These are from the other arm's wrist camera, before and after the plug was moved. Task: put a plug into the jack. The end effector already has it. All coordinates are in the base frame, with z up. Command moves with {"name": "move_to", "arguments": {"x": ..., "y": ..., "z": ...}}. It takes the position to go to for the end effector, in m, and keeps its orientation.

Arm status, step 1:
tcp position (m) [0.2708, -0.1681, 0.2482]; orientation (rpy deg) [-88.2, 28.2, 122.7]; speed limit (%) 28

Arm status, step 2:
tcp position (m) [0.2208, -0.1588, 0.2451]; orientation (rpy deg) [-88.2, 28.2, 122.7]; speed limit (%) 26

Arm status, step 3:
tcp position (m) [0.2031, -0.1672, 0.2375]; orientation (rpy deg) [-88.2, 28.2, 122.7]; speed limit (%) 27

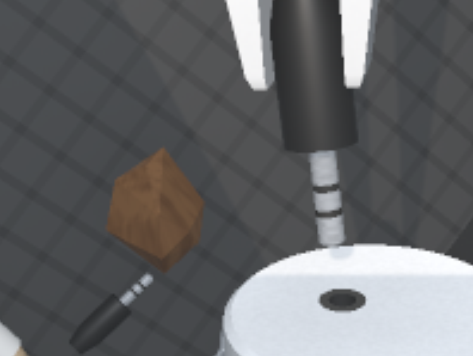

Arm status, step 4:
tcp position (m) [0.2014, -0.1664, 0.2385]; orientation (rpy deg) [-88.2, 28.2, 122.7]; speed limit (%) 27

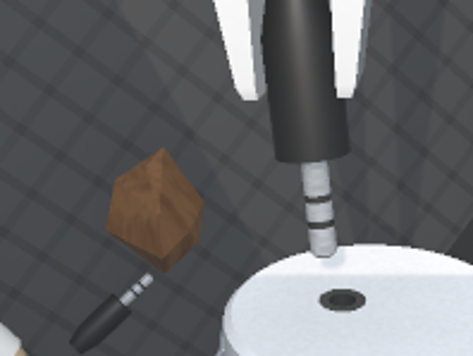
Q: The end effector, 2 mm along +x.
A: {"name": "move_to", "arguments": {"x": 0.2034, "y": -0.1664, "z": 0.2385}}
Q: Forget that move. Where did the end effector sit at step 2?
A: [0.2208, -0.1588, 0.2451]
